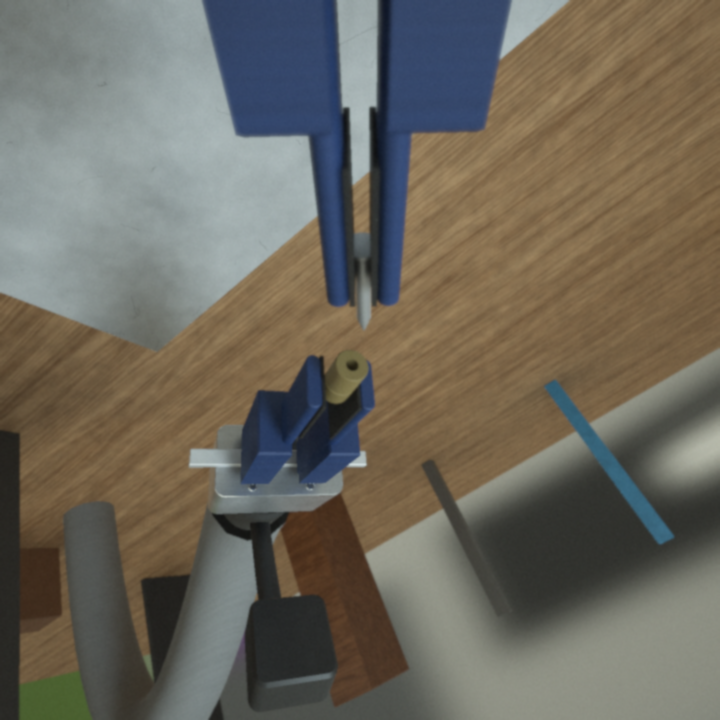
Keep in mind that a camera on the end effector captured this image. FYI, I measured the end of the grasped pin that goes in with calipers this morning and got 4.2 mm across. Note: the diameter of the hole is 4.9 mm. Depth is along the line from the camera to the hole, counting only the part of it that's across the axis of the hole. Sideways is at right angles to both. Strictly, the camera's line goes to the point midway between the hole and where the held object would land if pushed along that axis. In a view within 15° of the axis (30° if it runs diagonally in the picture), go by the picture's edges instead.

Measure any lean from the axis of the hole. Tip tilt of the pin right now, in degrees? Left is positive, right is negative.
-21°
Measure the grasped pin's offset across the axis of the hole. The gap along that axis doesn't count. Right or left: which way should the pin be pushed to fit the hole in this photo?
It should be pushed to the right.
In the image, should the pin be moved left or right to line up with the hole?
Right
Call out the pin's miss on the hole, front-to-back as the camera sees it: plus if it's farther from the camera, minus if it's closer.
-3.9 mm
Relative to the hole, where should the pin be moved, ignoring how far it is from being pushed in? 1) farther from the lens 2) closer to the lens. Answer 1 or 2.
1
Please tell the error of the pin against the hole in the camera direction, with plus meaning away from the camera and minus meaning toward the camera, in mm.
-3.9 mm
